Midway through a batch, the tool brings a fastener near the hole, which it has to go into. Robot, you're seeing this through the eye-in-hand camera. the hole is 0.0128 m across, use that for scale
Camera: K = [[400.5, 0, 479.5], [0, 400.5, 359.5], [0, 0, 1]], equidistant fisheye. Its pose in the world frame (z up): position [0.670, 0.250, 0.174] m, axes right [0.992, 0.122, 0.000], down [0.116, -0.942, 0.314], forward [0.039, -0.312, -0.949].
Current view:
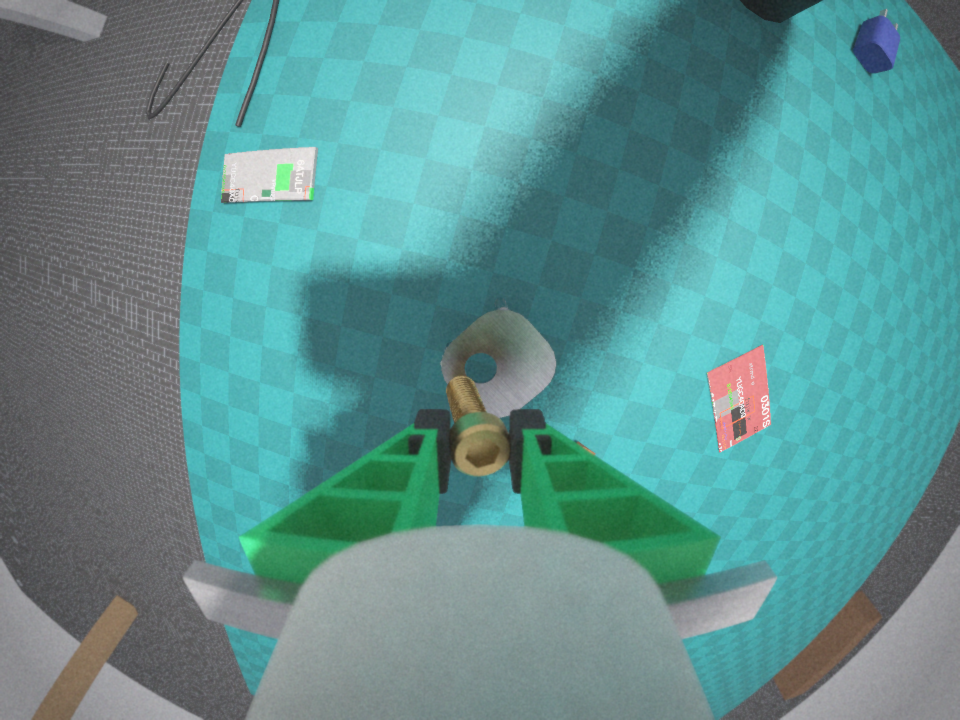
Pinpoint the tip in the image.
[460, 389]

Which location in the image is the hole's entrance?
[480, 368]

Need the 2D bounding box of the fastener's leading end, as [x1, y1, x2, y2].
[446, 375, 475, 402]

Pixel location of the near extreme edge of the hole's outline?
[481, 353]

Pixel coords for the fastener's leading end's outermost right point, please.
[475, 388]

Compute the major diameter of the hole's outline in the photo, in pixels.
32 px

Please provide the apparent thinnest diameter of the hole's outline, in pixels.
30 px

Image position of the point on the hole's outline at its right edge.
[496, 369]

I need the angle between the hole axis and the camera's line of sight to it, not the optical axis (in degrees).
19.5 deg

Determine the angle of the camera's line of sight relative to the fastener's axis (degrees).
26.6 deg

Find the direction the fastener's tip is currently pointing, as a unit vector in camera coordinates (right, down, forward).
[-0.19, -0.36, 0.91]

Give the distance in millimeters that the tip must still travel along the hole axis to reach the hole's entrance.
5.3 mm

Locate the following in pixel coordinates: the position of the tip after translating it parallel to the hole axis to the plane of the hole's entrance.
[461, 383]

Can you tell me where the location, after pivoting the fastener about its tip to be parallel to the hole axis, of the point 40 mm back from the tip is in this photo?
[454, 440]

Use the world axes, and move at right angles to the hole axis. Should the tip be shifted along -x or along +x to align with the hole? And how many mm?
+x, 6.9 mm

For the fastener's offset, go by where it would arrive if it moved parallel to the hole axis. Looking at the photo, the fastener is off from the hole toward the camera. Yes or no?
No

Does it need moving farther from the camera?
No.

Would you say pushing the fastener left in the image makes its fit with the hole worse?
Yes

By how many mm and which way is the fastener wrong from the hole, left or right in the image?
7.3 mm left

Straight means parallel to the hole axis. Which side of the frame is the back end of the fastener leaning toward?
Right

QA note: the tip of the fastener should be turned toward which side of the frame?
Right

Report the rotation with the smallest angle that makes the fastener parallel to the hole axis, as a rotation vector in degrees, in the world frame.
[-2, -11, 0]

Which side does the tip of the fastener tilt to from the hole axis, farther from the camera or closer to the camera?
Closer

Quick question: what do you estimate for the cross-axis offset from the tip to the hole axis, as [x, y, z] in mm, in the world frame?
[6.9, 7.4, 0.0]

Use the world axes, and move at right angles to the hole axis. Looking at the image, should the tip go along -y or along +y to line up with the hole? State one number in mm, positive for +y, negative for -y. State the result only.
+7.4

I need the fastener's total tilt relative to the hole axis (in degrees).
11.2 deg
